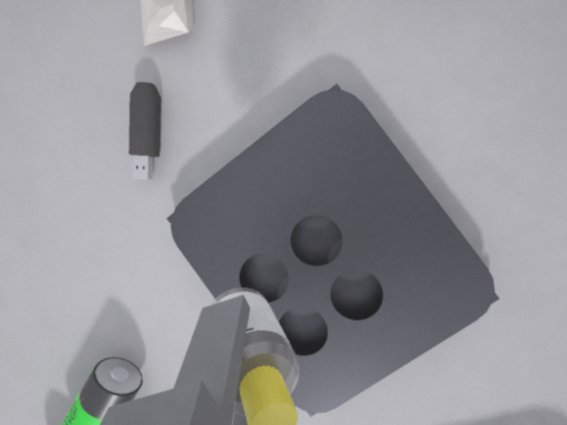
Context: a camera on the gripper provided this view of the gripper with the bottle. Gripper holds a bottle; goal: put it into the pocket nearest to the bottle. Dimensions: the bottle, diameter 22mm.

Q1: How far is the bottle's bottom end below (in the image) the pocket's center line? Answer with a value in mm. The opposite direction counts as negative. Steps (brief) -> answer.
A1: Leading end at (237,314), pocket at (263,278)
Gap along the axis ≈ 49.1 mm
Pushed straight in, it lands at (264,278)
Its miss has a component of 0.3 px up in the image
Scale that way ≈ 2.03 px/mm
Offset = 0.3 / 2.03 = 0.1 mm
=> -0.1
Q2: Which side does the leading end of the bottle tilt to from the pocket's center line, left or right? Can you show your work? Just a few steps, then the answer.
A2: Leading end at (237,314)
30 mm back along its center line: (257,374)
If it were straight, that would be at (205,356)
The difference has a component of 48.1 px right
At about 3.77 px/mm, that's 48.1 / 3.77 = 12.8 mm
Its rear end leans asin(12.8 / 30) = 25° that way, so its leading end points left
=> left
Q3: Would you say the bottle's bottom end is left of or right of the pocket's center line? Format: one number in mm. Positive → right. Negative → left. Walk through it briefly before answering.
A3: Leading end at (237,314), pocket at (263,278)
Gap along the axis ≈ 49.1 mm
Pushed straight in, it lands at (264,278)
Its miss has a component of 0.8 px right
Scale that way ≈ 2.03 px/mm
Offset = 0.8 / 2.03 = 0.4 mm
=> 0.4
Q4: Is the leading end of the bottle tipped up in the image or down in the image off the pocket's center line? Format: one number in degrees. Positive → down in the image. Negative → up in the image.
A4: -11
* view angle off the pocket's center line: 18°
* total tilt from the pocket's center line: 28°
